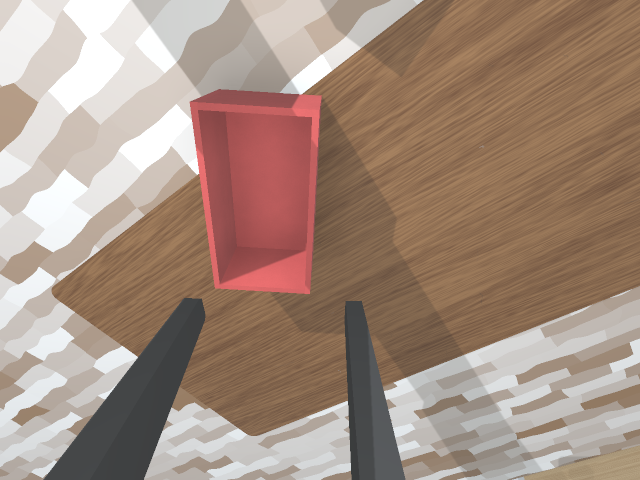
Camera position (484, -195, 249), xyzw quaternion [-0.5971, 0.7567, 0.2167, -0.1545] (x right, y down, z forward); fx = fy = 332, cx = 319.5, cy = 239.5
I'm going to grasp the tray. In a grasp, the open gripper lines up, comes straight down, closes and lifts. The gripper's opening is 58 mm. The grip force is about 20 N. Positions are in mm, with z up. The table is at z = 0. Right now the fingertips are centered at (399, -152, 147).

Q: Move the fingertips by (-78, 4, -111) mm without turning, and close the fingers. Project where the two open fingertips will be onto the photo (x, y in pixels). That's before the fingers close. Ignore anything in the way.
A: (282, 284) and (353, 285)

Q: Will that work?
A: No

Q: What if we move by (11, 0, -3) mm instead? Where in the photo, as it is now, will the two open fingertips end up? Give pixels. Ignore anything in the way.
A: (194, 281) and (339, 284)

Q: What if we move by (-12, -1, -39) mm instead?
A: (238, 272) and (348, 274)
